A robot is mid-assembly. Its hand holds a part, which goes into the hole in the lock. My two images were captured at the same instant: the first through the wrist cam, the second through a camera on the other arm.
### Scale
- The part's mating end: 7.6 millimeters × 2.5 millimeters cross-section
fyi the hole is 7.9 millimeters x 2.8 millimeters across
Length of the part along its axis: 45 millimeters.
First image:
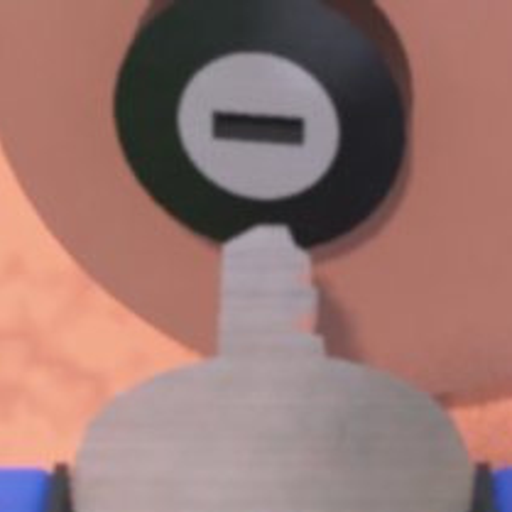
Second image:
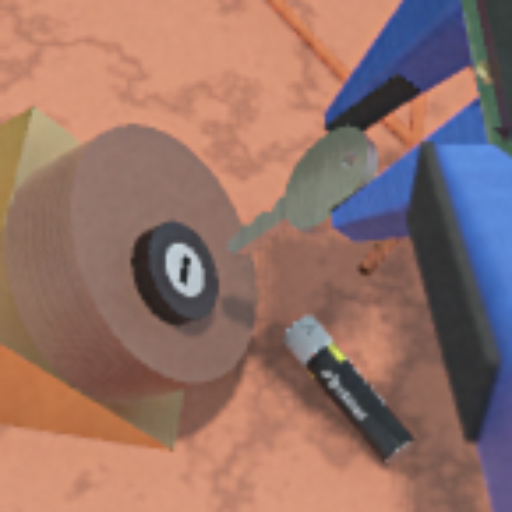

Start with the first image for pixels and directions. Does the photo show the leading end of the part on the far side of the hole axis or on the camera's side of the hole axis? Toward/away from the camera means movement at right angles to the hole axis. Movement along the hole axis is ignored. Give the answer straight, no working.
Far side
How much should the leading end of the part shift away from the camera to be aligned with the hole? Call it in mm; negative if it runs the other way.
-1.4
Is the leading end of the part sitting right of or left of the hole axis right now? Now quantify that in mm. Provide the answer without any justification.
3.6 mm right
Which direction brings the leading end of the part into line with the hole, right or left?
Left
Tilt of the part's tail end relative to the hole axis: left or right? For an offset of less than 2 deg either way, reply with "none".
Right
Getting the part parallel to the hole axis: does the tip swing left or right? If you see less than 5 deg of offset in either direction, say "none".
Right
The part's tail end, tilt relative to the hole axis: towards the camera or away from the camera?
Towards
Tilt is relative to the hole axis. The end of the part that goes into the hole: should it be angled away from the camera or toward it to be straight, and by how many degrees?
Toward the camera, 8°
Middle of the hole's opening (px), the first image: (258, 128)
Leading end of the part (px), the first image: (271, 240)
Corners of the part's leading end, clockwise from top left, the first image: (257, 226), (286, 226), (286, 254), (257, 254)
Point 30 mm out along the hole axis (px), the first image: (190, 350)
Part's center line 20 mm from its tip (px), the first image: (271, 380)
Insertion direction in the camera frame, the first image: [0.16, -0.73, 0.67]
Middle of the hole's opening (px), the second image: (184, 269)
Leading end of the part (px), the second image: (231, 248)
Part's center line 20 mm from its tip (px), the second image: (291, 207)
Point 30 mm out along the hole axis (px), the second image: (280, 231)
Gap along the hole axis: 12.6 mm
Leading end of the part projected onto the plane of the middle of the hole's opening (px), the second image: (192, 263)
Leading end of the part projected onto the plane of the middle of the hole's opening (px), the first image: (294, 155)
